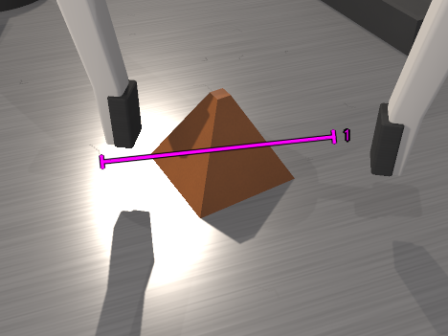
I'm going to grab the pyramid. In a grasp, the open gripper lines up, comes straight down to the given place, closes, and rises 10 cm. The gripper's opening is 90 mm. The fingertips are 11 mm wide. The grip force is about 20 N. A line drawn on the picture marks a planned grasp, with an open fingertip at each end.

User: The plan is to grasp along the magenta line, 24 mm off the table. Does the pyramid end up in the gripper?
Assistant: No.
